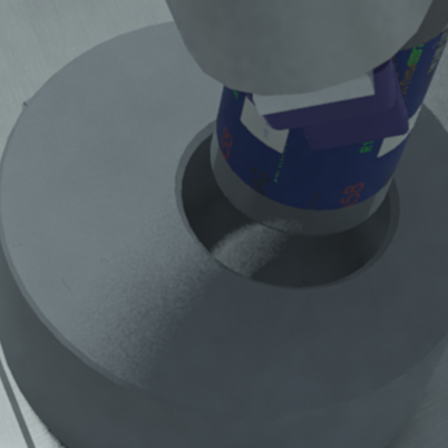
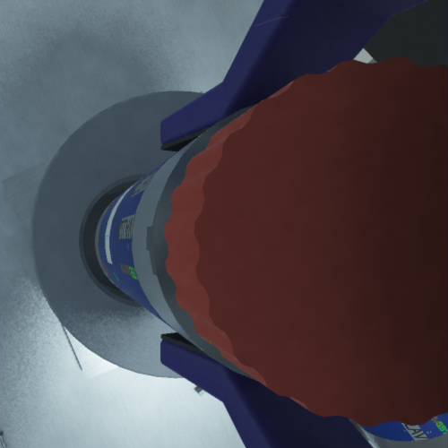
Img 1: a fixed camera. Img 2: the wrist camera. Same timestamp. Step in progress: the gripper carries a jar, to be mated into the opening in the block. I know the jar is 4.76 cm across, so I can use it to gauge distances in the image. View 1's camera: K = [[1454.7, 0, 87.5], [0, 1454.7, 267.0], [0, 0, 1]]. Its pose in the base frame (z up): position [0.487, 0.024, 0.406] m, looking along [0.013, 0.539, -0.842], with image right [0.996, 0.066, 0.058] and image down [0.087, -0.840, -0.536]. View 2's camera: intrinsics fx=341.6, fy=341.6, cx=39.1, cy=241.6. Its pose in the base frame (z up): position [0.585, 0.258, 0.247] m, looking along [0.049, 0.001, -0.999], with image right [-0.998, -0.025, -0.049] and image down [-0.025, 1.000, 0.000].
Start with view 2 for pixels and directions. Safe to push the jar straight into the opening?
Yes. It's lined up and straight, so push it straight in.
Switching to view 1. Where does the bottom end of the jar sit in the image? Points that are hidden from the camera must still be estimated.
(299, 165)
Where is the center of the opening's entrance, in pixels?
(287, 193)
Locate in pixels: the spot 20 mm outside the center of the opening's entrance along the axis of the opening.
(300, 148)
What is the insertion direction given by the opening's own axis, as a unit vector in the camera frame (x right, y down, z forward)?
[-0.06, 0.54, 0.84]
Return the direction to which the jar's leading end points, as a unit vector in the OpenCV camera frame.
[-0.06, 0.54, 0.84]
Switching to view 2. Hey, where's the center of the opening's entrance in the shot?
(146, 240)
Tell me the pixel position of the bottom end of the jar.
(151, 242)
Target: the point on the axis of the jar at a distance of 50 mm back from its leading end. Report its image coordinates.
(201, 242)
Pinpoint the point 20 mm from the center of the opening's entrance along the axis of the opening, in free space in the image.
(159, 240)
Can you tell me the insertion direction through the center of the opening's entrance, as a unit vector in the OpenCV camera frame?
[0.05, 0.00, 1.00]
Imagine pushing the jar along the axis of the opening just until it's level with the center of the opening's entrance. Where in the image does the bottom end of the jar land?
(143, 242)
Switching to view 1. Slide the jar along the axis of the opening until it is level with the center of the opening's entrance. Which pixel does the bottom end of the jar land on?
(291, 191)
